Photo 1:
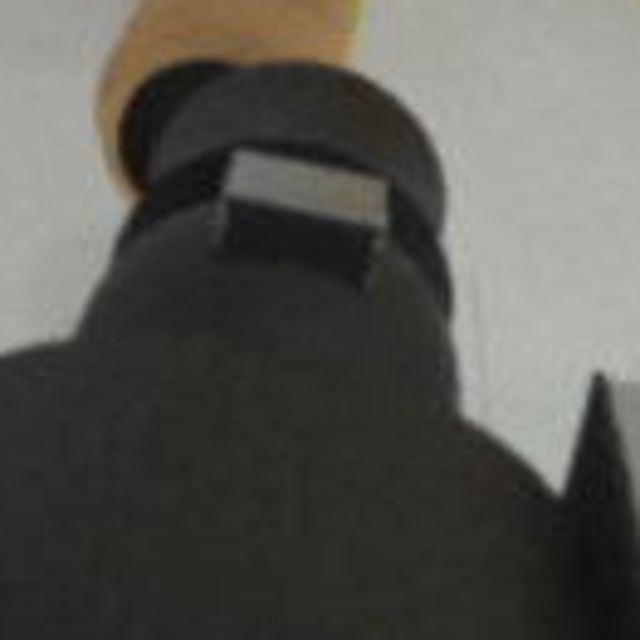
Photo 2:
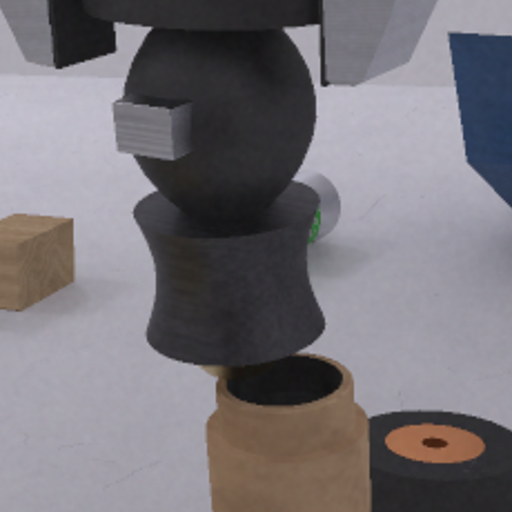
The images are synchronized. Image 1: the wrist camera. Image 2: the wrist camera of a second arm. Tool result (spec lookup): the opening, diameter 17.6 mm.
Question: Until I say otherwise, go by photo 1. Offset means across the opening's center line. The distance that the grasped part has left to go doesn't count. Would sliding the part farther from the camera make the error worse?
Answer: Yes

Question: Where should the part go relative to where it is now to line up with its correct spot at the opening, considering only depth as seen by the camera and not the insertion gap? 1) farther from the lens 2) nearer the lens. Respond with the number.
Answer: 2

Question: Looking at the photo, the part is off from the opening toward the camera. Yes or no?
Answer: No

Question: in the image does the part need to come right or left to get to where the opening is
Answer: left
